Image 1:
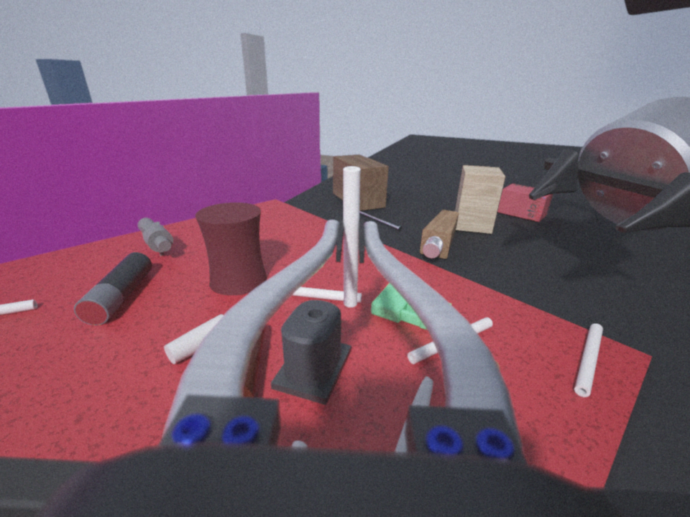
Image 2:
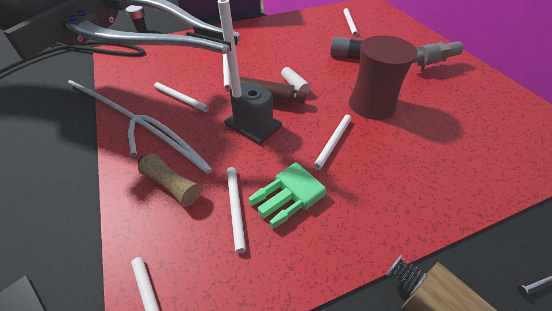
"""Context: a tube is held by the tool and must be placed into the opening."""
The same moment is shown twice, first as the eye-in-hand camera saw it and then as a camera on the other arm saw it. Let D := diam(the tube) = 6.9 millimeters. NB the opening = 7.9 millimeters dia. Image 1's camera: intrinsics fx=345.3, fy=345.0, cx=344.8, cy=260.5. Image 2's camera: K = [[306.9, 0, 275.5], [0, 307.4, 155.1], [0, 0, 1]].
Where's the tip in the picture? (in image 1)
(350, 302)
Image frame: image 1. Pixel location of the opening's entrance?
(315, 313)
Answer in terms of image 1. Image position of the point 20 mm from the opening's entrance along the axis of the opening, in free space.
(314, 281)
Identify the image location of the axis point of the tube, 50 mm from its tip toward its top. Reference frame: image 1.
(351, 211)
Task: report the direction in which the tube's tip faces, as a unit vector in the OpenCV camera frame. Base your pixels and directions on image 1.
[0.00, 0.87, 0.50]
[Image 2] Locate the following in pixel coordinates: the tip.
(237, 94)
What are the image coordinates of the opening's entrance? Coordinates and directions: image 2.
(252, 93)
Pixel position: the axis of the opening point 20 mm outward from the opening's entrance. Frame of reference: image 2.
(251, 72)
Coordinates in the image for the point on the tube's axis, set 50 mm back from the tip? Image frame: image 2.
(227, 31)
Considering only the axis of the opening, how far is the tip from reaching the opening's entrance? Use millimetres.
10 mm
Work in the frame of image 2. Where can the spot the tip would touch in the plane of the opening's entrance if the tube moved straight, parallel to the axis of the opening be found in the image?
(238, 105)
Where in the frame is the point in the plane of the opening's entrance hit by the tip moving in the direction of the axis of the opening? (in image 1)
(350, 319)
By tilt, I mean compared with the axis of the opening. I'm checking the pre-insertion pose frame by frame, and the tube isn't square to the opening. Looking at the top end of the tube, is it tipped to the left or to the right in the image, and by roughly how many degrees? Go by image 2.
To the left, about 2°
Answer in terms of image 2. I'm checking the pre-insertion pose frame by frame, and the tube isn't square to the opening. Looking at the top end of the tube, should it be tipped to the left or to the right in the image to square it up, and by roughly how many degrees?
To the right, about 2°
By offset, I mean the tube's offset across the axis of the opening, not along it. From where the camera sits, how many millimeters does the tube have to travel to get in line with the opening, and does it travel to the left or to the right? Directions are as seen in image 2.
12 mm, to the right
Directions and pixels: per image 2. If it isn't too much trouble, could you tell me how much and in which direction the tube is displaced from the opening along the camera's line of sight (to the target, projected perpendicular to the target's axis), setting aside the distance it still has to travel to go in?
14 mm toward the camera
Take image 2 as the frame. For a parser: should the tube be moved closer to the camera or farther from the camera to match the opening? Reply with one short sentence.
It should be moved farther from the camera.
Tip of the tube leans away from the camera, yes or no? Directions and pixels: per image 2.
No
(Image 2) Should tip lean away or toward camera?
away
